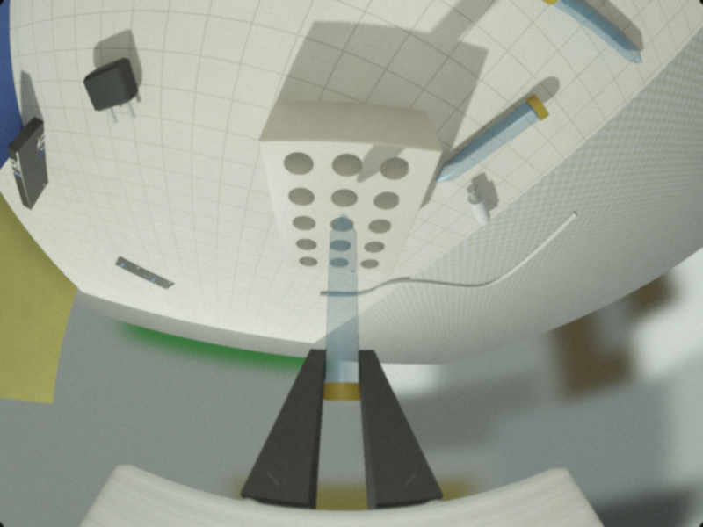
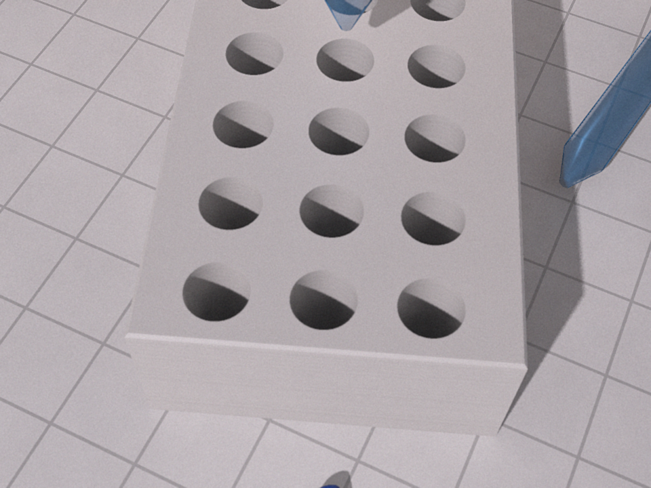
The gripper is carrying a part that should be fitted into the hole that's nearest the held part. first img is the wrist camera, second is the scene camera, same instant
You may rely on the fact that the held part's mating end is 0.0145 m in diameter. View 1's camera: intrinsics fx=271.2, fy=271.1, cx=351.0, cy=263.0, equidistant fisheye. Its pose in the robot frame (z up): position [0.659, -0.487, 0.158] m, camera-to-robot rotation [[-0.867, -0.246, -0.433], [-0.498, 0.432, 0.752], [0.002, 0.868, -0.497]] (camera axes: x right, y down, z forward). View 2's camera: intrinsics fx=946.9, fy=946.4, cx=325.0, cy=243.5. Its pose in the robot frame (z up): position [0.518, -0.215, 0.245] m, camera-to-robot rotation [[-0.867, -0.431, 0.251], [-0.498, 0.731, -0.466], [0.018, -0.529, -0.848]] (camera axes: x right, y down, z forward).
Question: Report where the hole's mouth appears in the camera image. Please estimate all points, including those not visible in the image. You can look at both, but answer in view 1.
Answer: (344, 198)
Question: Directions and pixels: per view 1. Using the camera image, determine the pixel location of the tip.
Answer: (343, 215)
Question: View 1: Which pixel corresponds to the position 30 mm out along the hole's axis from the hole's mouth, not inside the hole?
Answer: (343, 239)
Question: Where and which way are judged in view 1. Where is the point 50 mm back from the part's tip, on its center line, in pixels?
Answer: (342, 297)
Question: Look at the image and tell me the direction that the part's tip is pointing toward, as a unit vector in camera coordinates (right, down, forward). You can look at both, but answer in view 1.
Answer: [0.00, -0.87, 0.50]
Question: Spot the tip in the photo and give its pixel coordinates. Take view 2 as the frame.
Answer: (346, 26)
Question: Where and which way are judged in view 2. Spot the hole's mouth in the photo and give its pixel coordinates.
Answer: (345, 59)
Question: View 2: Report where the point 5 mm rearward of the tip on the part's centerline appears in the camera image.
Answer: (346, 12)
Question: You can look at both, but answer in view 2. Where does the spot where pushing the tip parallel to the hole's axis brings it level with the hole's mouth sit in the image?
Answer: (344, 60)
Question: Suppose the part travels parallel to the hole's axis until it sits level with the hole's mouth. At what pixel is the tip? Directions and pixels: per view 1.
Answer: (343, 198)
